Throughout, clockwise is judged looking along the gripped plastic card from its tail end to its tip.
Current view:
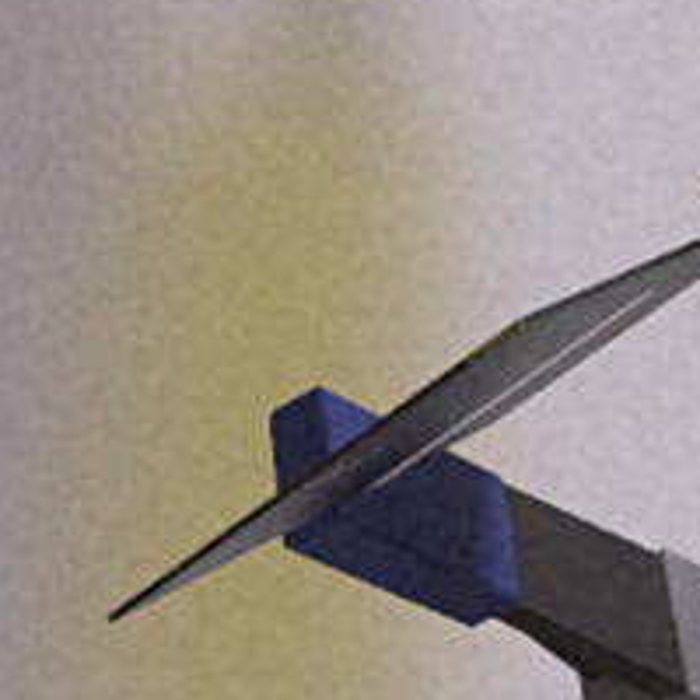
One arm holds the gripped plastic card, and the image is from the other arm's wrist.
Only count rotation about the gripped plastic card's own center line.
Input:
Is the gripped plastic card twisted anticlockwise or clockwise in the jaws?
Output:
clockwise
